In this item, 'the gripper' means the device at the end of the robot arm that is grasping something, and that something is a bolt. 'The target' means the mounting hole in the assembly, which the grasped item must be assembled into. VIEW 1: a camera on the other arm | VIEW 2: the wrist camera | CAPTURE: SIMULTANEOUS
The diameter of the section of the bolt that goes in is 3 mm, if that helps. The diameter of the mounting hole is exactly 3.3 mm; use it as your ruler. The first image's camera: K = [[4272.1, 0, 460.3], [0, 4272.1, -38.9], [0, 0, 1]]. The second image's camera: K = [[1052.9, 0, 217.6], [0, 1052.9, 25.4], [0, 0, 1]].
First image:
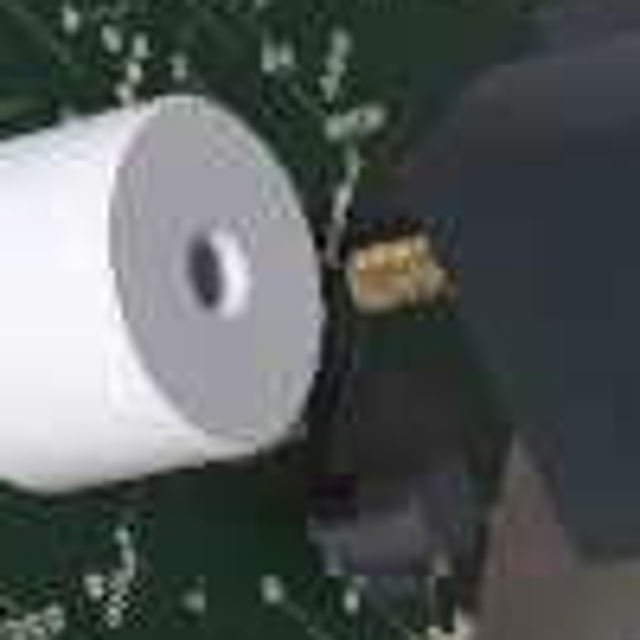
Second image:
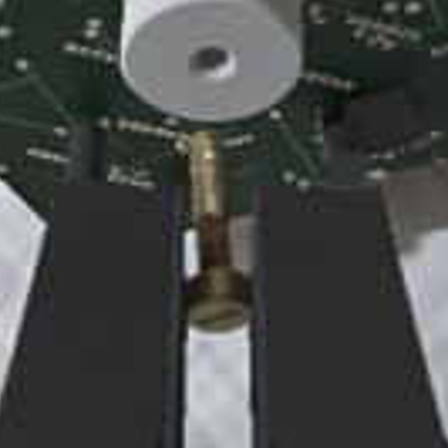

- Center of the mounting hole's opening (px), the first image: (218, 272)
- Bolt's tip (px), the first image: (363, 282)
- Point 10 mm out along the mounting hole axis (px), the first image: (386, 231)
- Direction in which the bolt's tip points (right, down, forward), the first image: [-0.85, 0.26, 0.46]
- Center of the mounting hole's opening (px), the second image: (211, 64)
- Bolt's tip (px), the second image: (204, 141)
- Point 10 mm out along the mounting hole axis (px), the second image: (211, 144)
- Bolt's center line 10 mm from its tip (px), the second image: (212, 231)
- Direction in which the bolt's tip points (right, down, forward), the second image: [-0.07, -0.69, 0.72]
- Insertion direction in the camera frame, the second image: [0.00, -0.70, 0.72]
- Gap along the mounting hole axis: 7.9 mm
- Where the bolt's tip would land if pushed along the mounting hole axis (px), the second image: (205, 77)
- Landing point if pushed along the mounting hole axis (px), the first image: (229, 313)
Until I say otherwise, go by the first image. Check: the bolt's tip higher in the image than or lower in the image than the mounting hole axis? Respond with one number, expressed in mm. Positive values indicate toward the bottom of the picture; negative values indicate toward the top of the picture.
2.1
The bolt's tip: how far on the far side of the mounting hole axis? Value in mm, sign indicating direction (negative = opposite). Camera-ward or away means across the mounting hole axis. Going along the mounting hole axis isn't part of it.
0.2
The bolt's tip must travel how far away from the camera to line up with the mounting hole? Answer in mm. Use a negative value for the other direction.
-0.2
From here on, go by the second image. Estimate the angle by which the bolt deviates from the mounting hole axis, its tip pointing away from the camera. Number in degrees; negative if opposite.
0
